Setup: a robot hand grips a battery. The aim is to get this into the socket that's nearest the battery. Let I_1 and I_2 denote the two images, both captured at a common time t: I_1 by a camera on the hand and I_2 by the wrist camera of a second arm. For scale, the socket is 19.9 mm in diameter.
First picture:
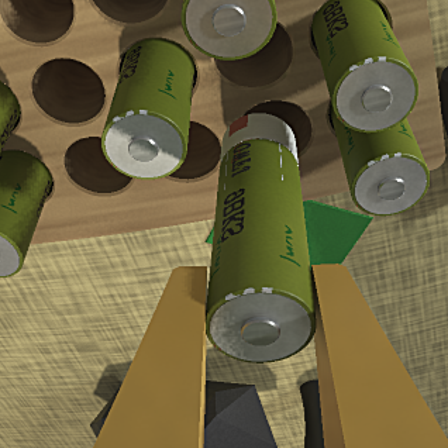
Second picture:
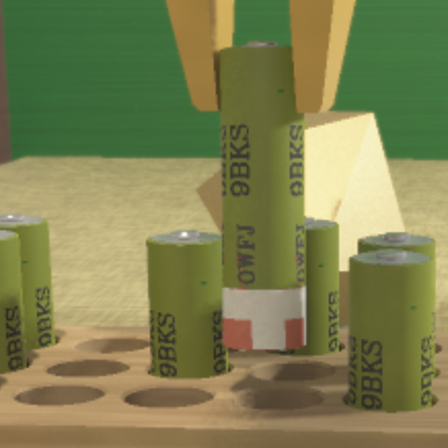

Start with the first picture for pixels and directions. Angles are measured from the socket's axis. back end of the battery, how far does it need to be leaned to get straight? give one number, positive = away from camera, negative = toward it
+7°
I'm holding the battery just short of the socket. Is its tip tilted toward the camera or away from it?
Away from the camera.
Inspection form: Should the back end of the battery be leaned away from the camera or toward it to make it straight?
The back end should be leaned 7° away from the camera.
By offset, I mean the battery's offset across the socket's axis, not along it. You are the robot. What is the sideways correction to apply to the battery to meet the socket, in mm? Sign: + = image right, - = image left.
+4.3 mm
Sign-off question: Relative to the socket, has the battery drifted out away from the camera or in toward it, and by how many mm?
In toward the camera, 4.1 mm
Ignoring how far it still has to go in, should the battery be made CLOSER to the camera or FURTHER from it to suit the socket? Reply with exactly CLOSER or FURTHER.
FURTHER
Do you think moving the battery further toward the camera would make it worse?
Yes
